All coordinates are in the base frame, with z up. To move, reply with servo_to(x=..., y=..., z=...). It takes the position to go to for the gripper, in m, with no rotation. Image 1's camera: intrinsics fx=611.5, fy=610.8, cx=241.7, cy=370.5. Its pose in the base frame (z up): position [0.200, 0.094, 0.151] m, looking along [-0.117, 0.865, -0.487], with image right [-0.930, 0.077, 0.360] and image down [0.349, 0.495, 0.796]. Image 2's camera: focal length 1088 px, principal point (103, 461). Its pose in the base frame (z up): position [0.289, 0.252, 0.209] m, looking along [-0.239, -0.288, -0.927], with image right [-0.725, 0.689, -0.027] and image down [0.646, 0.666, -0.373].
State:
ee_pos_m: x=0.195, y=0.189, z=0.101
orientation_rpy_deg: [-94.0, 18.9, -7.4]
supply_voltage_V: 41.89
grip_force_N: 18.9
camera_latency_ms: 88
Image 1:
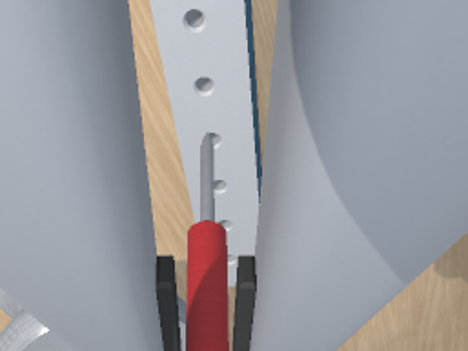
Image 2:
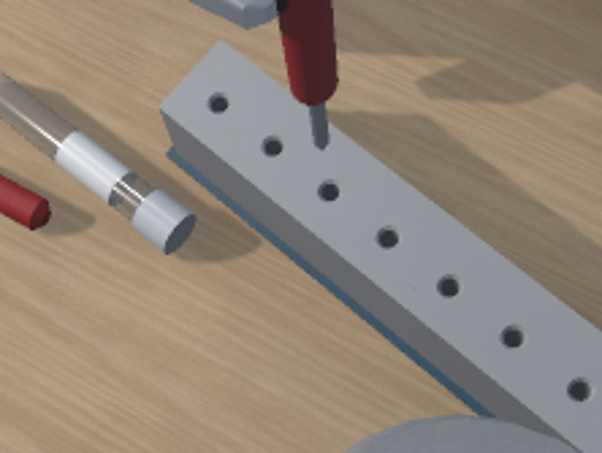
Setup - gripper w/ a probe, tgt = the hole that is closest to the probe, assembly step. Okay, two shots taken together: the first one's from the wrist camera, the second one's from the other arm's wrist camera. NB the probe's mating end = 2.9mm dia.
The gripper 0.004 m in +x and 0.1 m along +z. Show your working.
Now at x=0.195, y=0.189, z=0.101
Move by x=0.004, y=0.000, z=0.100
x: 0.195 + 0.004 = 0.199
y: 0.189 + 0.000 = 0.189
z: 0.101 + 0.100 = 0.201
So: servo_to(x=0.199, y=0.189, z=0.201)
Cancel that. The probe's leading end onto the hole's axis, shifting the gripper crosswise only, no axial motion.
servo_to(x=0.195, y=0.190, z=0.101)
